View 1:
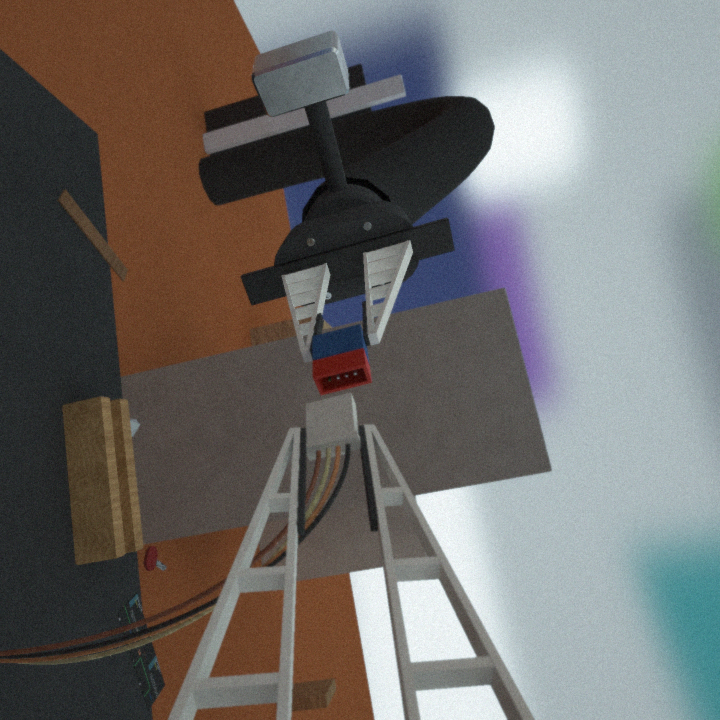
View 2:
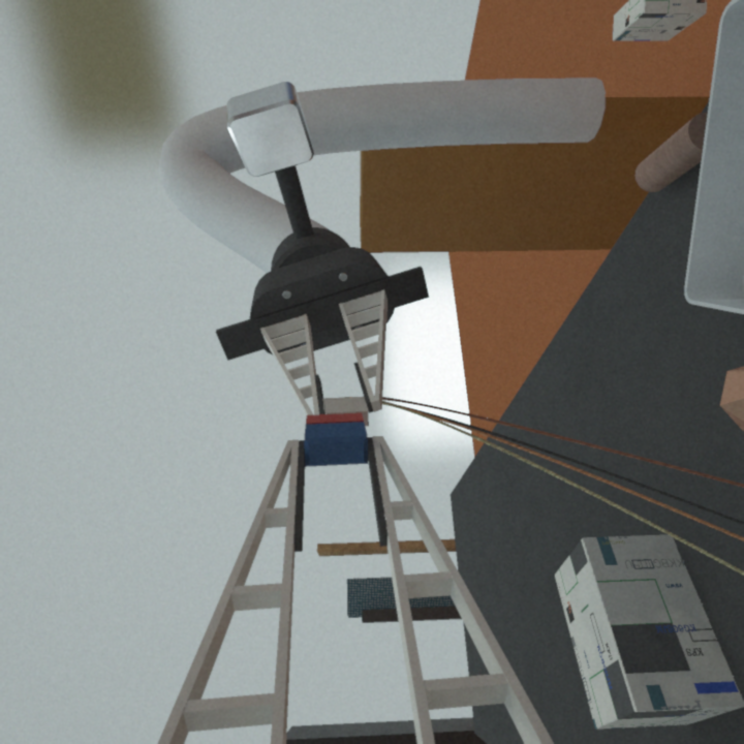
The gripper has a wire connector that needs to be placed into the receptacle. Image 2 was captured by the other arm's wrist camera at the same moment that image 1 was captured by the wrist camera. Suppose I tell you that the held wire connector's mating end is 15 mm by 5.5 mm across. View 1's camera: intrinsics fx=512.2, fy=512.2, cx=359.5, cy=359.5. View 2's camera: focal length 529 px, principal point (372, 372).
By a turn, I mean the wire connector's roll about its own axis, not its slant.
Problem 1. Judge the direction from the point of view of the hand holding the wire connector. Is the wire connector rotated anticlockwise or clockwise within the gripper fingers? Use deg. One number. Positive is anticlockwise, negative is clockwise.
16
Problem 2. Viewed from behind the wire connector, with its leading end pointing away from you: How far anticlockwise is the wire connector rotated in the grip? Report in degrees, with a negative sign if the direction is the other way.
16
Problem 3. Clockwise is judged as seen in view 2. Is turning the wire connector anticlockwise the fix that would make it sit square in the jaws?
Yes
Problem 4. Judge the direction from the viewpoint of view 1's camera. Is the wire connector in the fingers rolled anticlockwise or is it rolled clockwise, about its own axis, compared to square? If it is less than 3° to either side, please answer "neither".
Anticlockwise
